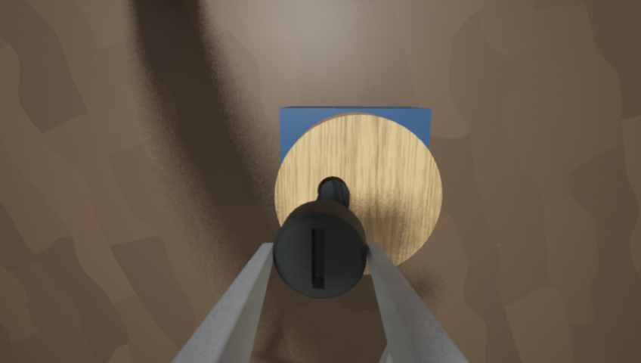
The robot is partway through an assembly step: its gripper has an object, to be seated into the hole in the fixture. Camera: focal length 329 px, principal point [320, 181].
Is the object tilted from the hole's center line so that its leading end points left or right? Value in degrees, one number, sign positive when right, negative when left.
5
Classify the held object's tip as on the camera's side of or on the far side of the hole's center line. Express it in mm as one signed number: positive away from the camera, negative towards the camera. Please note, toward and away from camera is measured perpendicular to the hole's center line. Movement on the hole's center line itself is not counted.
-2
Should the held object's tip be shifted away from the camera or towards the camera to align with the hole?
Away
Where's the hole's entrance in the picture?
[332, 191]
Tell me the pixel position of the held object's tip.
[334, 194]
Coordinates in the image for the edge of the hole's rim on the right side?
[347, 190]
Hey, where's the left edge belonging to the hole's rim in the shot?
[317, 191]
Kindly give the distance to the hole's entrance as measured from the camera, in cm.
22.9 cm
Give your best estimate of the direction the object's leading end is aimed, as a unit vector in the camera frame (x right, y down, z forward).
[0.12, -0.26, 0.96]
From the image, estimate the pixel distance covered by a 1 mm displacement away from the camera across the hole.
1.4
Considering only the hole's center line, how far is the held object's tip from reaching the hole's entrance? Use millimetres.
Unclear from this far: probably 7 to 31 mm. A closer look would help.
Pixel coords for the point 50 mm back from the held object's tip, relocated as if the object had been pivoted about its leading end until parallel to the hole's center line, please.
[335, 222]
